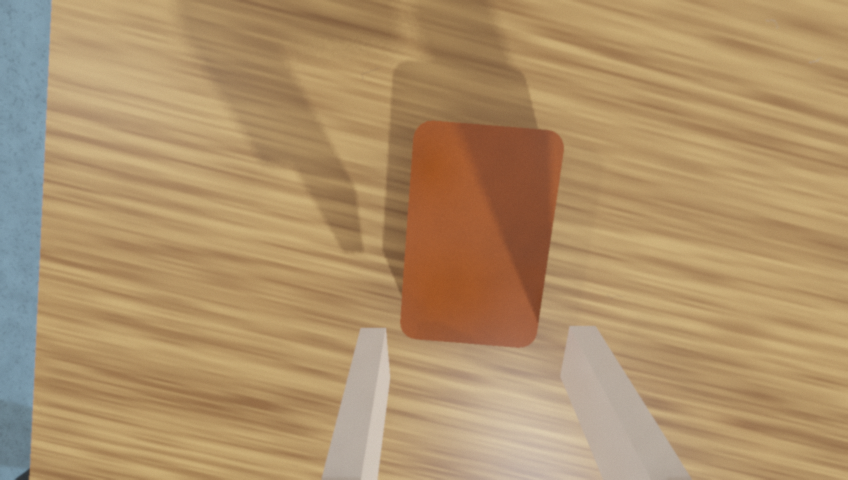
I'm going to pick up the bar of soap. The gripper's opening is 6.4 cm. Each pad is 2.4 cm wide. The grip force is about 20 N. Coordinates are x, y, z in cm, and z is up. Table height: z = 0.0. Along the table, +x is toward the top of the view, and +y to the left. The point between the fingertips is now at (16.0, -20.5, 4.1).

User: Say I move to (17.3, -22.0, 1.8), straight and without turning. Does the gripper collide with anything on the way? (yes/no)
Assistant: yes

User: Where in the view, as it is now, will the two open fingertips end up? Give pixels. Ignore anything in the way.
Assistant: (428, 296) and (581, 294)

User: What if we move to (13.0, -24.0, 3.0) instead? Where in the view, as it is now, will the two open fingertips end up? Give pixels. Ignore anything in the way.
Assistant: (477, 406) and (635, 405)

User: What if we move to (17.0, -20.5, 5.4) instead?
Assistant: (383, 342) and (580, 341)

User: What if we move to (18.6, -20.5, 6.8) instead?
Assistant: (375, 313) and (604, 310)

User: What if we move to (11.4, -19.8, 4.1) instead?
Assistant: (371, 460) and (536, 460)

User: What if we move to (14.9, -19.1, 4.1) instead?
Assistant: (350, 379) and (523, 377)

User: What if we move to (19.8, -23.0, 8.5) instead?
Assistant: (471, 294) and (753, 290)
